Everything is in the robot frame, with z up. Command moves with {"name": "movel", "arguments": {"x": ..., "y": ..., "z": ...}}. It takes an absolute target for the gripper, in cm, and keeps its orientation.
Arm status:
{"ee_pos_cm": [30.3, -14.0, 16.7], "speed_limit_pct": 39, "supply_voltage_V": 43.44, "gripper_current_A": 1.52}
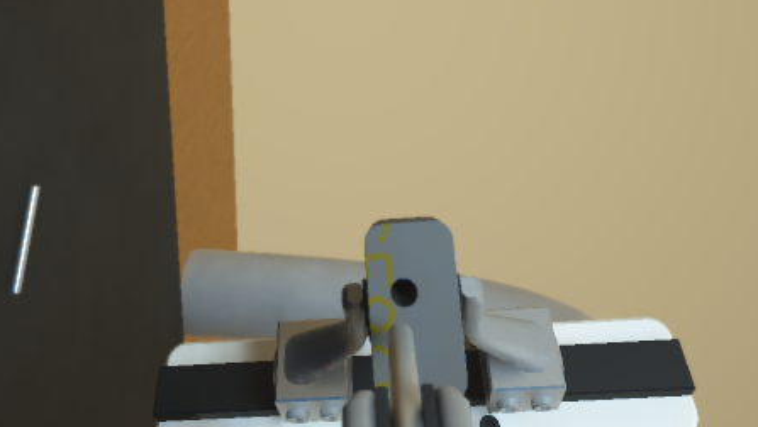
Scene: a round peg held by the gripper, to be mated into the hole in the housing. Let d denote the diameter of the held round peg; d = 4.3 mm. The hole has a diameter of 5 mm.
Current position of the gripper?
[30.3, -14.0, 16.7]
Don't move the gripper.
{"name": "movel", "arguments": {"x": 30.3, "y": -14.0, "z": 16.7}}
